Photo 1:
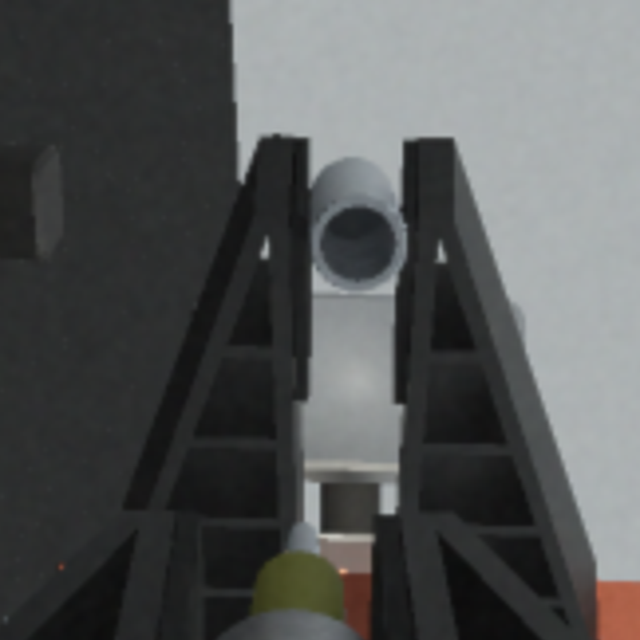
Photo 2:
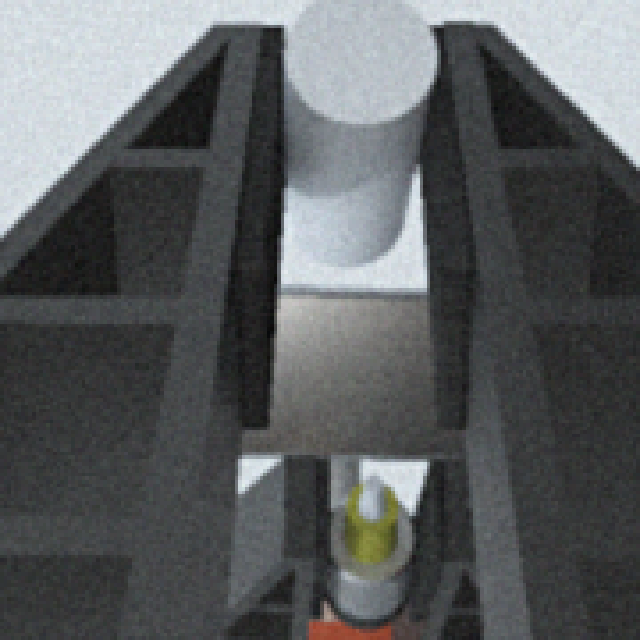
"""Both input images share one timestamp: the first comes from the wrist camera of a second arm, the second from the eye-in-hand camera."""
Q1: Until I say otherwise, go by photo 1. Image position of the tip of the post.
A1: [303, 535]
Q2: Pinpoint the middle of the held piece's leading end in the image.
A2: [358, 244]
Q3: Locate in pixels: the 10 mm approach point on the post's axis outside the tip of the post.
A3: [307, 488]
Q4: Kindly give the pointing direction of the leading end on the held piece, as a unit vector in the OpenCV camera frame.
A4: [-0.03, 0.36, -0.93]
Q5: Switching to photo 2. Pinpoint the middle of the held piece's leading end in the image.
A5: [345, 211]
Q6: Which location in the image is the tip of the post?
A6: [374, 484]
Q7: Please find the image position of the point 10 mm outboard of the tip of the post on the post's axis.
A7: [376, 460]
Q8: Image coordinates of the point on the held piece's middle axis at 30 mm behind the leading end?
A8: [358, 78]
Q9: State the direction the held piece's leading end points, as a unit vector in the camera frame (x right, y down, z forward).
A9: [-0.02, 0.43, 0.90]
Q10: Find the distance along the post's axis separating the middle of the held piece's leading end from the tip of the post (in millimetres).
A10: 66.9 mm
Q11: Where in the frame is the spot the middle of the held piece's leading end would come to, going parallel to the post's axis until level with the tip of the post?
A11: [342, 433]
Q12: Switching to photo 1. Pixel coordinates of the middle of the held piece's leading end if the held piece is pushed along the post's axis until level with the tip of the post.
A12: [354, 463]
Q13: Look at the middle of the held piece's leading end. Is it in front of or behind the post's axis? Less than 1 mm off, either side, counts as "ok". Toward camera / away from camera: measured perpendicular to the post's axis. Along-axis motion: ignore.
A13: In front
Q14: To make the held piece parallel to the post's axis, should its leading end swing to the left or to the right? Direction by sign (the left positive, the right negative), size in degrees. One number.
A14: 1.4
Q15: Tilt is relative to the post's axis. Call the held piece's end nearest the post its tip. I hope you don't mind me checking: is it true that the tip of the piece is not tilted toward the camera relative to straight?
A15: No
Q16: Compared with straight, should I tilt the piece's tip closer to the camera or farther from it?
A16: Farther from the camera.
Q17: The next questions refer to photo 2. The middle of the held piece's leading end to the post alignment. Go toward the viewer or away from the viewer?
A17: Toward
